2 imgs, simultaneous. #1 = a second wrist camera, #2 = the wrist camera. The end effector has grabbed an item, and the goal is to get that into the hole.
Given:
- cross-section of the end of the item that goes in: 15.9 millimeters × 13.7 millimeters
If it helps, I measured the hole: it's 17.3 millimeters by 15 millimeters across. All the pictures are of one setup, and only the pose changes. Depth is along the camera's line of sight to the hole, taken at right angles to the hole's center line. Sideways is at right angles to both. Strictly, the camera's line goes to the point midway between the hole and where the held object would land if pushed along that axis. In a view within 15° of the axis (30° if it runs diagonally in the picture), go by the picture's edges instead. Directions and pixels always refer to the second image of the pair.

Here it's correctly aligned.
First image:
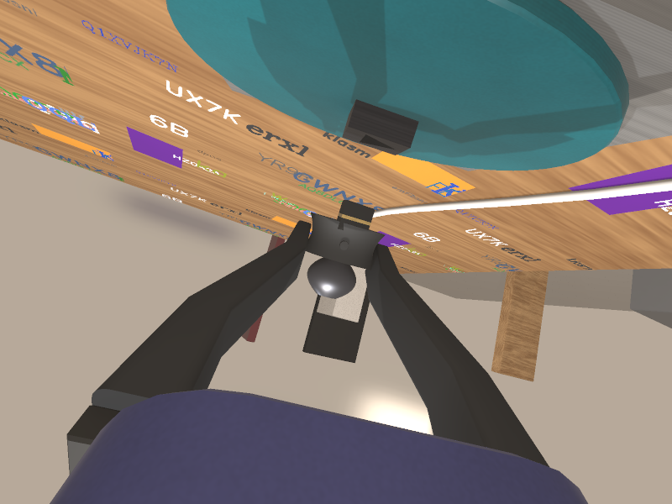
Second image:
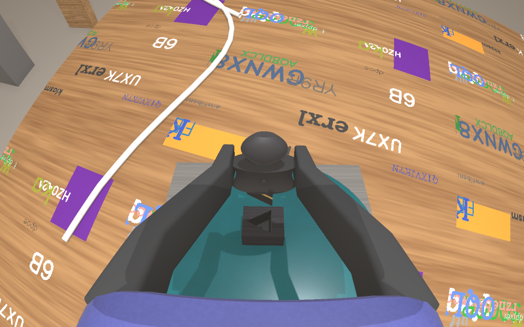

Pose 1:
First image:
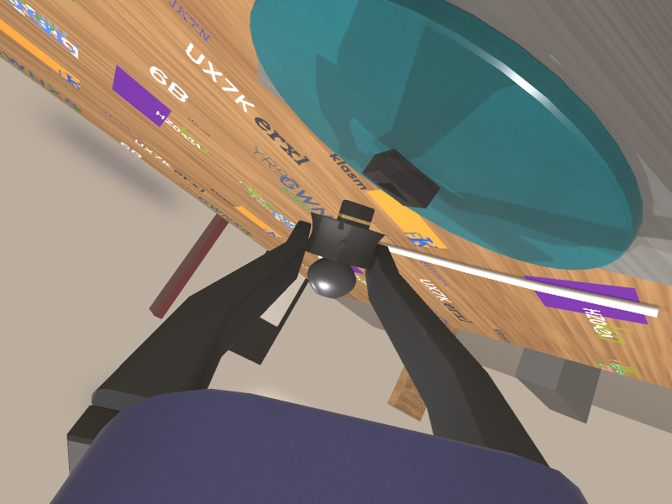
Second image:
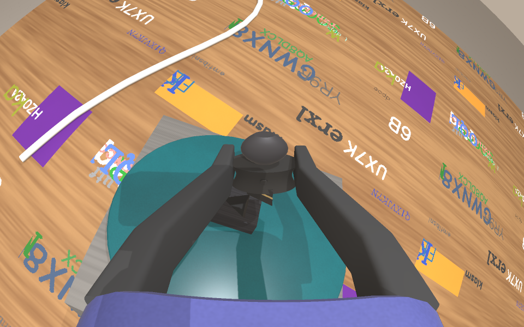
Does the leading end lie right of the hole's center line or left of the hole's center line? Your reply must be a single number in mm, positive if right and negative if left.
9.7
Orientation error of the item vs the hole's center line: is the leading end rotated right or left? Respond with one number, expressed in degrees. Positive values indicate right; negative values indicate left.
18
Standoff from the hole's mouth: 13.9 mm

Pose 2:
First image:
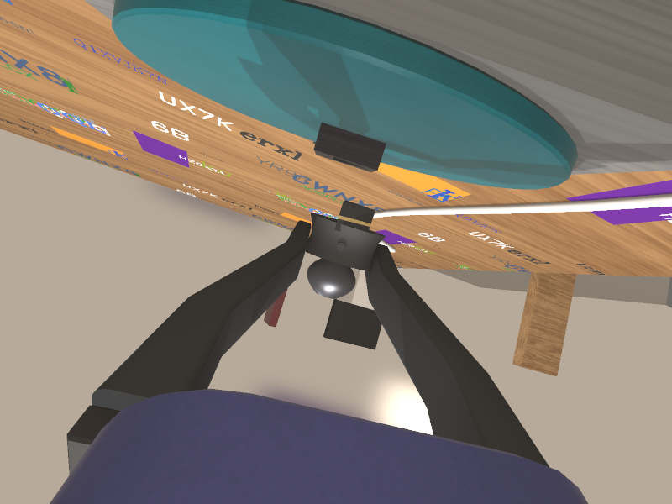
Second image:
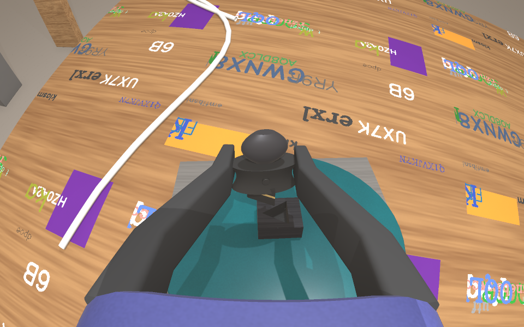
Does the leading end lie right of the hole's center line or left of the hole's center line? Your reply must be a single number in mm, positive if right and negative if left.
-8.9
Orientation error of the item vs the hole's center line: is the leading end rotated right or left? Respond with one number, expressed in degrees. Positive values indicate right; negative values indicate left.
0
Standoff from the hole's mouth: 14.9 mm

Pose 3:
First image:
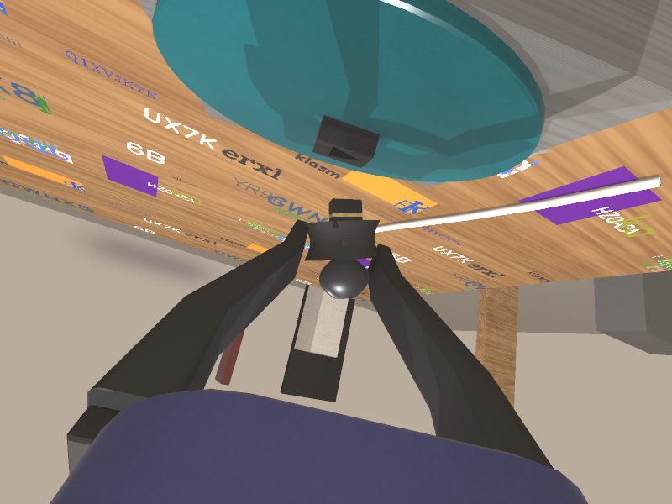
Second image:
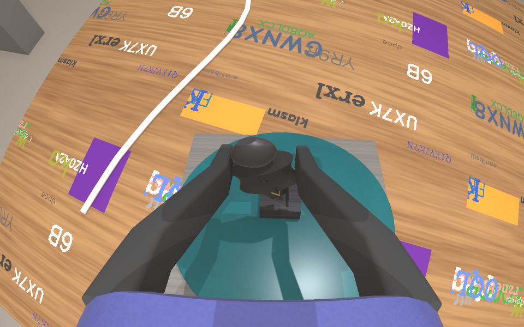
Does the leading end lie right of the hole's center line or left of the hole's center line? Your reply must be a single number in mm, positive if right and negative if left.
-3.8
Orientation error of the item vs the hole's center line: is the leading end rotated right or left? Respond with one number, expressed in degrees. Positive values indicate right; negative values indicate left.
18
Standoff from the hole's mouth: 21.5 mm

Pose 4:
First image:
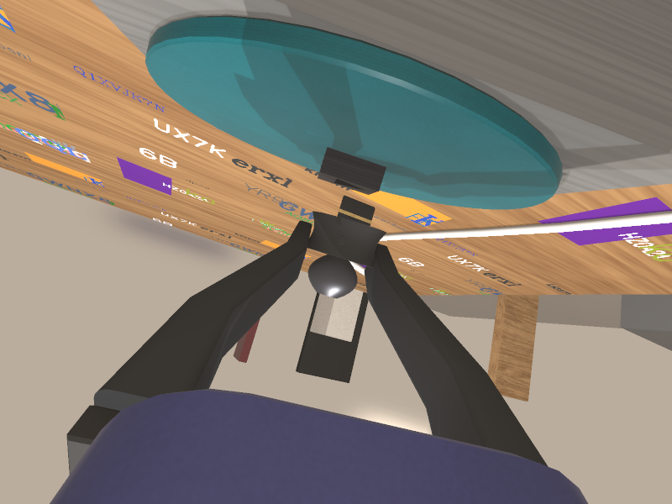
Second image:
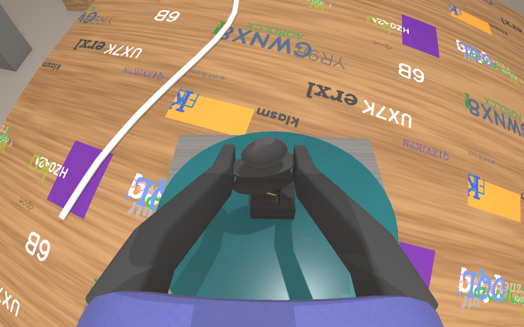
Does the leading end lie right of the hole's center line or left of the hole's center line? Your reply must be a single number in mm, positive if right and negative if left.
-5.7
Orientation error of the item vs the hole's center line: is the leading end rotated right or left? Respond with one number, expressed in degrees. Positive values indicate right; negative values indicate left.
-1
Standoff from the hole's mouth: 6.3 mm

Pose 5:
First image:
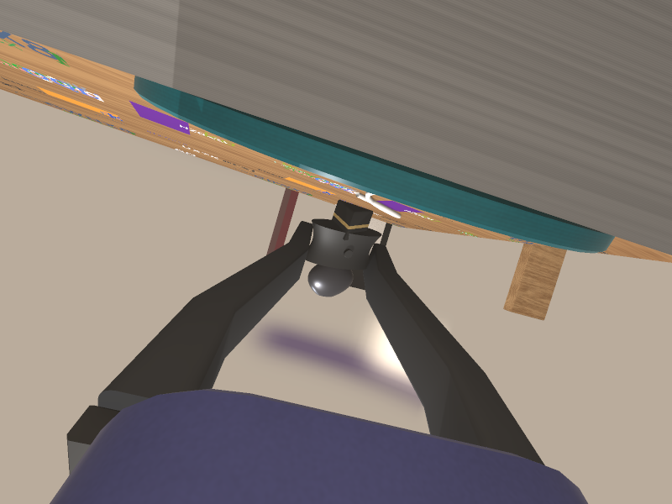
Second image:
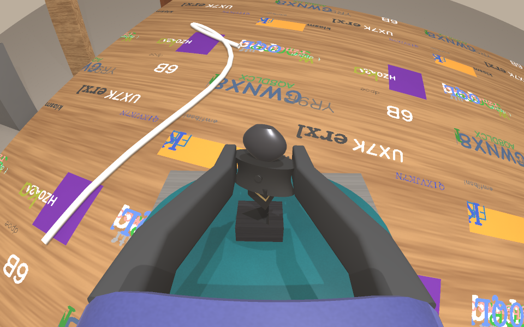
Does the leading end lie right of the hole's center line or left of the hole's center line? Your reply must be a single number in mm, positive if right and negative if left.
1.8
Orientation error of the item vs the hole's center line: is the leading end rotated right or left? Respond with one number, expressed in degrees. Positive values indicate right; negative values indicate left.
0
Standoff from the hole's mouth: 10.2 mm
